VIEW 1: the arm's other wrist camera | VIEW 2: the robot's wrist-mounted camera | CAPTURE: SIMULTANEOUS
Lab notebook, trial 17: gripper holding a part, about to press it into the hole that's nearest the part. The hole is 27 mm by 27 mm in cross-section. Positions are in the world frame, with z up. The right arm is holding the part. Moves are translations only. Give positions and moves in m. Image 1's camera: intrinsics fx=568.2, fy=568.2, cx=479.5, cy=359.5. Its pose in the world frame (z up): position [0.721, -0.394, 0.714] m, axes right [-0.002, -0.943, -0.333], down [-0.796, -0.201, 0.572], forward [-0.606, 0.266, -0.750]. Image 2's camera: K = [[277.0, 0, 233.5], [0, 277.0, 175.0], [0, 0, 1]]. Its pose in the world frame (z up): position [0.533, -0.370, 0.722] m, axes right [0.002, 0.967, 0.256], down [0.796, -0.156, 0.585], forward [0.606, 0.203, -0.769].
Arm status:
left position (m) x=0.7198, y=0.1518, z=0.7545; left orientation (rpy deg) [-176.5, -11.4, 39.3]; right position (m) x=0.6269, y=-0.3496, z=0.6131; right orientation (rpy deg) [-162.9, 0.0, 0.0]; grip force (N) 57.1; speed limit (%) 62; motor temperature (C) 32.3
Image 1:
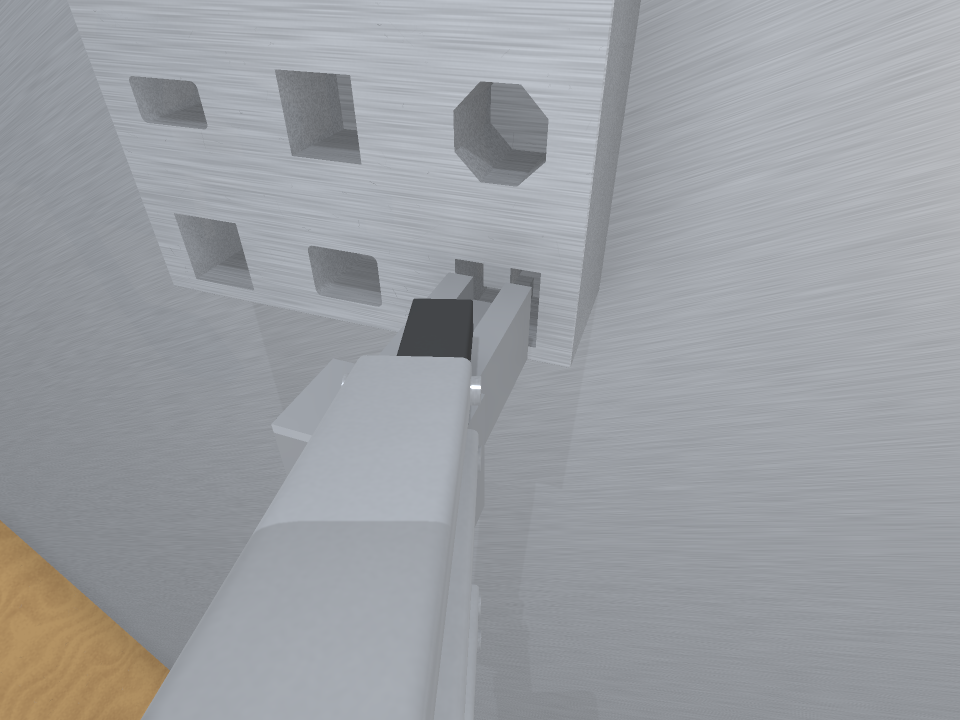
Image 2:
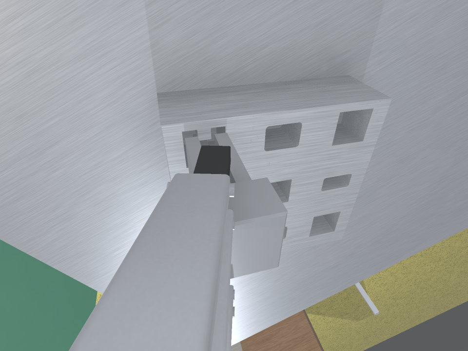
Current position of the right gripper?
x=0.6269, y=-0.3496, z=0.6131
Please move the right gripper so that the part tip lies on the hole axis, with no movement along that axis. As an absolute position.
x=0.6271, y=-0.3496, z=0.6131
